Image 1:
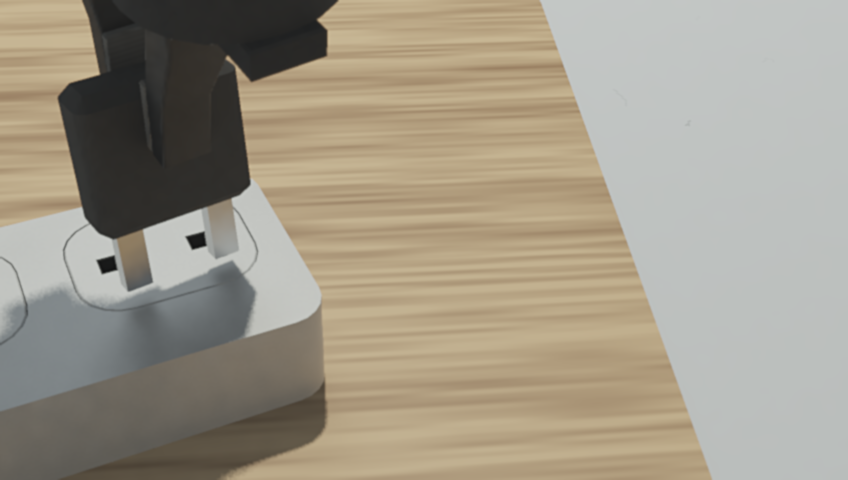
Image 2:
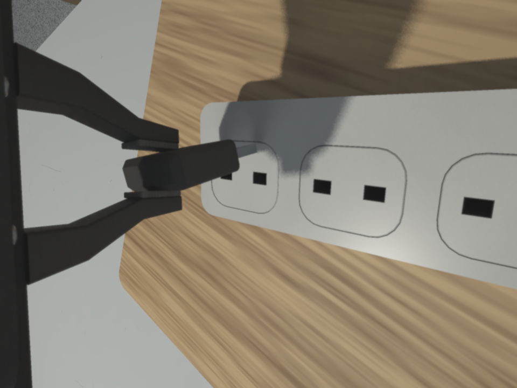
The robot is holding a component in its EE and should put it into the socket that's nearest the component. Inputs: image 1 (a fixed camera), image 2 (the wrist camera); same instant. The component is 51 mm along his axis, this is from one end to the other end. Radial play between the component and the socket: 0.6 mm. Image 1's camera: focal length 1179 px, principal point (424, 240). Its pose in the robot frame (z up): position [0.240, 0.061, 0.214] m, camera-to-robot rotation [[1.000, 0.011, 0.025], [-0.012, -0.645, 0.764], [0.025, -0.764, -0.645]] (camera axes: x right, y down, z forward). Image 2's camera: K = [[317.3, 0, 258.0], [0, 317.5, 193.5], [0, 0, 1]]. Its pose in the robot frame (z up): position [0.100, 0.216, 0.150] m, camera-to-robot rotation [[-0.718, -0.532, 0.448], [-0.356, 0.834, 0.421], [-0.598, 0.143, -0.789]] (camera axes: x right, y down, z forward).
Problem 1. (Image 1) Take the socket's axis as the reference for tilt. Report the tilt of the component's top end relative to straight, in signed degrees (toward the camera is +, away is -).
-8°
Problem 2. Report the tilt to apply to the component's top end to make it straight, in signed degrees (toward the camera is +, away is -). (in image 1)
+8°
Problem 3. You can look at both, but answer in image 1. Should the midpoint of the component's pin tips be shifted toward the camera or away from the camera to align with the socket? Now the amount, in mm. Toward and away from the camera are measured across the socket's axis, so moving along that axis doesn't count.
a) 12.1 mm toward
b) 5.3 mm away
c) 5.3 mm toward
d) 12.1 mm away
d
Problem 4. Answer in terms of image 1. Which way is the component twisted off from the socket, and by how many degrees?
Counterclockwise, 9°
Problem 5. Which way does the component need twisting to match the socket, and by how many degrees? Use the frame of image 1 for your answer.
Clockwise, 9°
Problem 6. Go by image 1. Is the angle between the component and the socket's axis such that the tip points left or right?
right
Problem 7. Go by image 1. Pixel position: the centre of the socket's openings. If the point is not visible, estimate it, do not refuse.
(160, 250)
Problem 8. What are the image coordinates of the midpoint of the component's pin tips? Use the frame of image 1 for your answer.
(181, 268)
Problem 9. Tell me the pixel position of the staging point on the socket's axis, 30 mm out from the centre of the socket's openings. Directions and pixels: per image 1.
(145, 150)
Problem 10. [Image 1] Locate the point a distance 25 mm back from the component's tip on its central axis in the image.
(165, 175)
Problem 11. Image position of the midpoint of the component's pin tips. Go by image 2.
(234, 151)
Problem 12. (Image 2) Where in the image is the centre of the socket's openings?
(242, 176)
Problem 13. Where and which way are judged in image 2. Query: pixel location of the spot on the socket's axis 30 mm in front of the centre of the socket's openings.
(198, 183)
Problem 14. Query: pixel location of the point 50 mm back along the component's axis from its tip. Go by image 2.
(148, 175)
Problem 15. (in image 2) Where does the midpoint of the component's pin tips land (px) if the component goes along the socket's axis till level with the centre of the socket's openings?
(239, 150)
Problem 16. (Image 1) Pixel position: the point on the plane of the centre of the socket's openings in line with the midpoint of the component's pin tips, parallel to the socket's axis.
(183, 280)
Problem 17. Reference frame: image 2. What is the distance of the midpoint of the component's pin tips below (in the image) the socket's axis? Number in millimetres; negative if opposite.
-12.8
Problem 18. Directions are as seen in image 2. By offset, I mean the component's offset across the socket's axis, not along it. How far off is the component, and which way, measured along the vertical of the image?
12.8 mm toward the top
